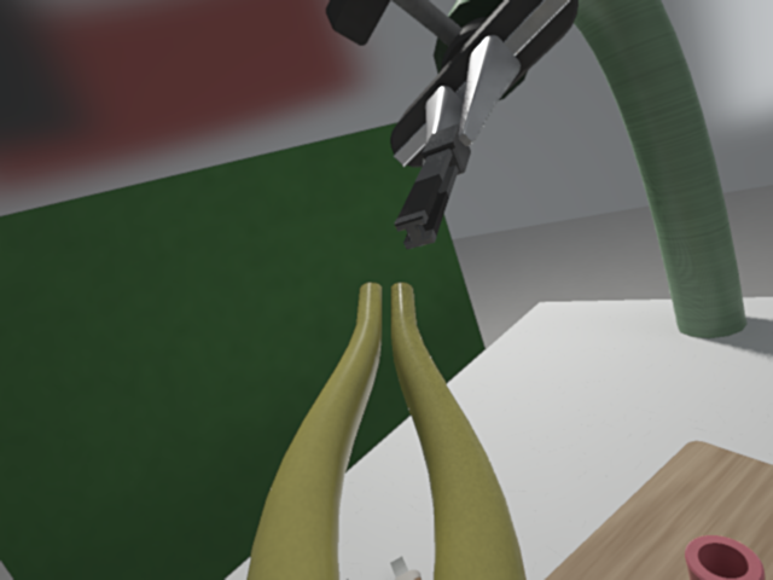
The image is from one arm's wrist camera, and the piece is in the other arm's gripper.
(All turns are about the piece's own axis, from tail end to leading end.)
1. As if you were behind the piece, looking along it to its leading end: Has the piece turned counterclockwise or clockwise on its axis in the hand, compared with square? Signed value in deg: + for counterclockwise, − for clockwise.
23
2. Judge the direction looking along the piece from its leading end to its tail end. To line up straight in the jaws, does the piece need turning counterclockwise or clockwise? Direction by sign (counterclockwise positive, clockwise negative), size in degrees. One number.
23
